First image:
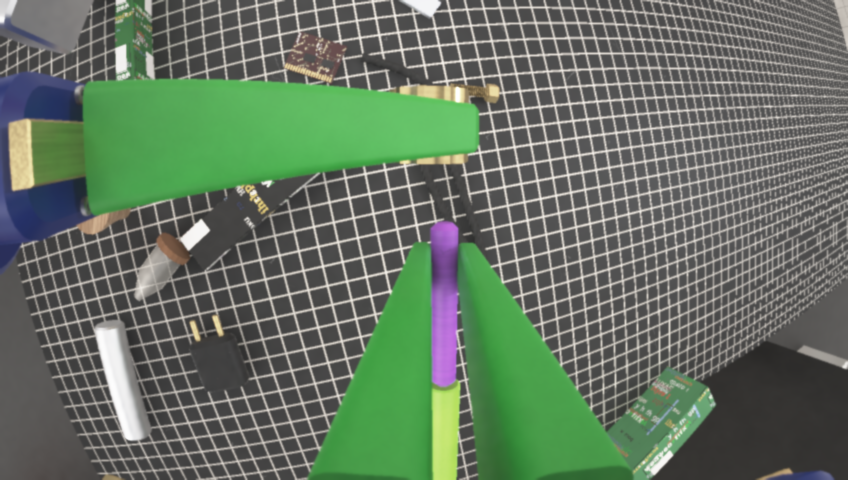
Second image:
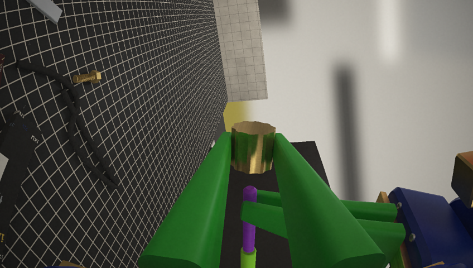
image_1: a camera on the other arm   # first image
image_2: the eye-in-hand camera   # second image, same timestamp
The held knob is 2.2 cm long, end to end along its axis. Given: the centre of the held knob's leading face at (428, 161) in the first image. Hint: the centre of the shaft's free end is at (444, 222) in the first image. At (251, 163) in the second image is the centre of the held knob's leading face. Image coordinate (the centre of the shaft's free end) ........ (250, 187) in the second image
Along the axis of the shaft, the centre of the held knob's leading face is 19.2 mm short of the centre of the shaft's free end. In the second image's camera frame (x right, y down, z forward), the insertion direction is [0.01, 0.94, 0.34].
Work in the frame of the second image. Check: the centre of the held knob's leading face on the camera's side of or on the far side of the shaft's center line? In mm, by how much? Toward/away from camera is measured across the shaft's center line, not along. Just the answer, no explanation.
Camera's side, 5 mm

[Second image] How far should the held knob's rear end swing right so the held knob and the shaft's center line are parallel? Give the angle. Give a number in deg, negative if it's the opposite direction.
-3

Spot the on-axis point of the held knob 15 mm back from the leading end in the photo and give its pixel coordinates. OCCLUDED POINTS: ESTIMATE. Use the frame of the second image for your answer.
(253, 138)

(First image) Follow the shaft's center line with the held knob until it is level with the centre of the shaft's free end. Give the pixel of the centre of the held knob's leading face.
(429, 223)

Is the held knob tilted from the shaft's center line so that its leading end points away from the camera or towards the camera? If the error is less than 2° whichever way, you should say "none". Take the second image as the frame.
none

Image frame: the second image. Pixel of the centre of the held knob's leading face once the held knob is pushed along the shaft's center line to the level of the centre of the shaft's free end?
(250, 192)

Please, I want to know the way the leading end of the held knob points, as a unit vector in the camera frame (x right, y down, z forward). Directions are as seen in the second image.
[-0.04, 0.94, 0.34]

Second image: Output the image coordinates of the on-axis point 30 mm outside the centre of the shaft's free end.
(250, 142)

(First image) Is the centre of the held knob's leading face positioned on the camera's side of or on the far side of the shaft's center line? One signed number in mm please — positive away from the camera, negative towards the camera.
-2

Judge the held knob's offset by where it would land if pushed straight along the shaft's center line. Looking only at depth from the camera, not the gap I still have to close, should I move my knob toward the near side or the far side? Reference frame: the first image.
Toward the far side.

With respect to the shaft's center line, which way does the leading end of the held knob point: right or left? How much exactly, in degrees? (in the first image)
Left, 1°
